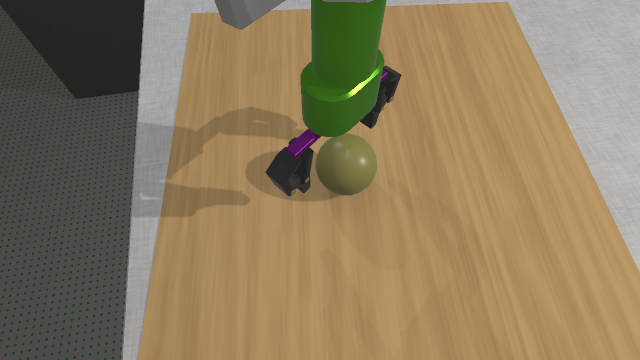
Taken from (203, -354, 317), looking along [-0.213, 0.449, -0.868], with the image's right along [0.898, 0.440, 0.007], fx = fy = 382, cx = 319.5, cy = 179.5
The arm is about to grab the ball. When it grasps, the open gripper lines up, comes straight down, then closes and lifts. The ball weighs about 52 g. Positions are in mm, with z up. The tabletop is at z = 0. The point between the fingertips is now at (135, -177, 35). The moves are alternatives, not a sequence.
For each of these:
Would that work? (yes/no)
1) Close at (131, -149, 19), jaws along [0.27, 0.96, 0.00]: no
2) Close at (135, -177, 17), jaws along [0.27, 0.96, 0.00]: yes
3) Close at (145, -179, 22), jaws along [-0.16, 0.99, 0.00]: yes
